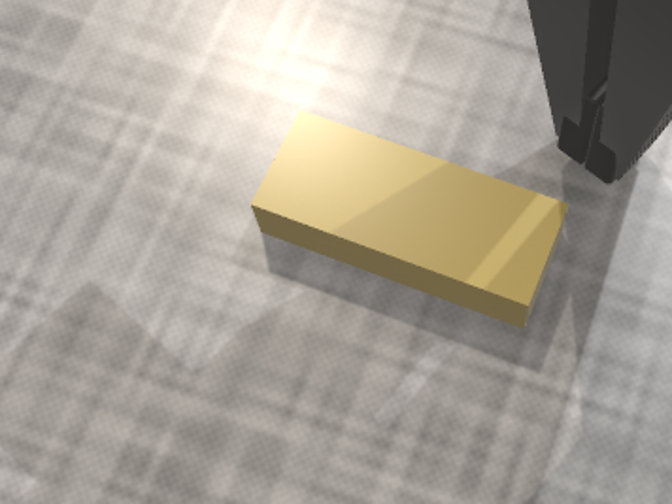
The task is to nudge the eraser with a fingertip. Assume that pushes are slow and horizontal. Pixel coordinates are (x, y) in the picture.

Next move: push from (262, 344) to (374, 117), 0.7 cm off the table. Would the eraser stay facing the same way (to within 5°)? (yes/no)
no
